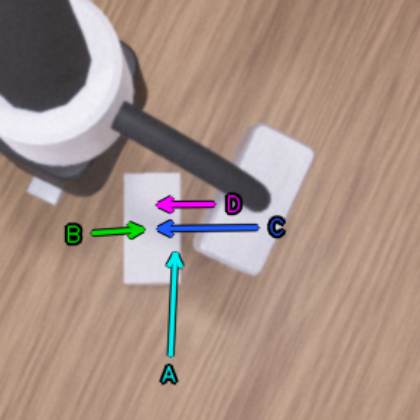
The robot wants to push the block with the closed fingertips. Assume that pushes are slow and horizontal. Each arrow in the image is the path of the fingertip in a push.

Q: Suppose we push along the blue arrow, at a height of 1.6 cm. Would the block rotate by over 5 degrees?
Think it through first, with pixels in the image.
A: The push goes from [256, 227] to [159, 228].
In the image, it goes mostly left.
The center of mass is at [153, 229].
The push's line passes through the center of mass.
Pushing left, through the center of mass, slides it with almost no turn.
Answer: No.
